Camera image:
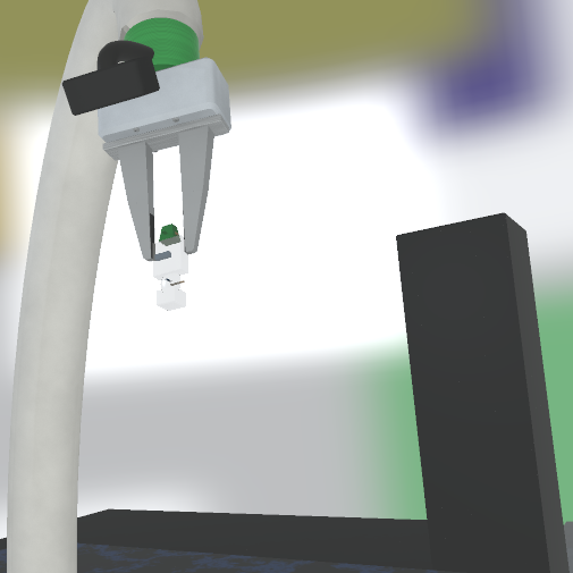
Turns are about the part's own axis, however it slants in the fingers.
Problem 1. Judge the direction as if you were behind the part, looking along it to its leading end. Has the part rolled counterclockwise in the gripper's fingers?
No

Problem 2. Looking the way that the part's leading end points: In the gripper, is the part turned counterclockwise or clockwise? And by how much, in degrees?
Clockwise, 10°
